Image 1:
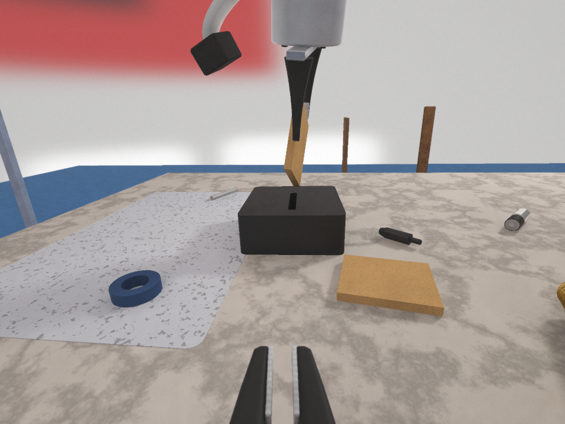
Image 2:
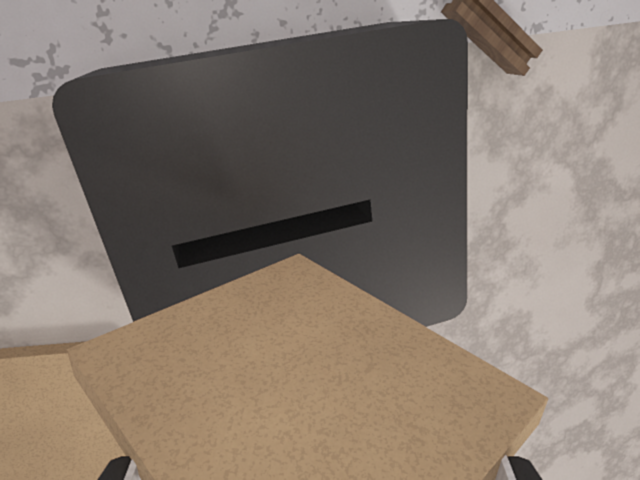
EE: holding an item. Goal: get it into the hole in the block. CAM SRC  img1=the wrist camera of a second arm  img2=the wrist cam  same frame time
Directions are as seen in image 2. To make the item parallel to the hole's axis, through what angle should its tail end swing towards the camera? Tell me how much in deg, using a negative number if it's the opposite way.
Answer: 10
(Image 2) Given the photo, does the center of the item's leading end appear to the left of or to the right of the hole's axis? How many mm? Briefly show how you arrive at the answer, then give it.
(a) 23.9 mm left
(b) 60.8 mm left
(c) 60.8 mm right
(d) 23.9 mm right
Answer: Leading end at (203, 304), hole at (277, 232)
Gap along the axis ≈ 29.2 mm
Pushed straight in, it lands at (199, 254)
Its miss has a component of 80.4 px to the left
Scale that way ≈ 3.37 px/mm
Offset = 80.4 / 3.37 = 23.9 mm
Final answer: a
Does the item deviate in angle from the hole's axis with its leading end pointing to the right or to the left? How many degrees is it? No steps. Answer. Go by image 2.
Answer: left, 27 degrees
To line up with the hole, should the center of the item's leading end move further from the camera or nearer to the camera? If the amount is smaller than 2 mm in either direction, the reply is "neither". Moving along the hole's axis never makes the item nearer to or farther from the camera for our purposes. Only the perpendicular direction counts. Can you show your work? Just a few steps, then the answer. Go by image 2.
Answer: Image 2: leading end at (203, 304), hole at (277, 232)
Image 1: leading end at (292, 178), hole at (292, 200)
Let g be the gap along the axis, d the offset away from image 2's camera, and s the offset to the right in image 2
s ≈ -23.9 mm
In image 2 it looks 8.2 mm out along the axis: 0.42 g + 0.89 d + 0.18 s = 8.2
In image 1 it looks 21.0 mm out along the axis: 0.96 g + 0.29 s = 21.0
Solving: g = 29.1 mm, d = 0.3 mm
Final answer: neither
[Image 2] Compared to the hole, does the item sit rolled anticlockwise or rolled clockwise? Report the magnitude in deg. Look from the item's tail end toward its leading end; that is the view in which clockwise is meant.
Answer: clockwise, 8 degrees
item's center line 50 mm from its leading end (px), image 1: (299, 130)
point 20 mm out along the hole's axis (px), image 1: (292, 182)
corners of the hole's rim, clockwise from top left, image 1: (290, 193), (296, 192), (295, 209), (287, 209)
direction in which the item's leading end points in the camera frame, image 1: [-0.15, 0.98, -0.14]
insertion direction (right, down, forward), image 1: [0.03, 0.95, 0.33]
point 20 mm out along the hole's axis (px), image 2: (290, 261)
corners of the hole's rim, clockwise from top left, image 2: (171, 245), (370, 199), (372, 221), (178, 268)
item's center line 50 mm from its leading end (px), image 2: (355, 434)
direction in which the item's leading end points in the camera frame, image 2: [-0.69, -0.36, 0.63]
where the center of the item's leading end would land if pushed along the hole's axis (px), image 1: (292, 207)
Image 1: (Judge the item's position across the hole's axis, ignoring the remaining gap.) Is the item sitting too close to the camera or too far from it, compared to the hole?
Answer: Too close
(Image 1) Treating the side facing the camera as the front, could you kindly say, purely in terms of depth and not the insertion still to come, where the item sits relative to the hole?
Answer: In front of it
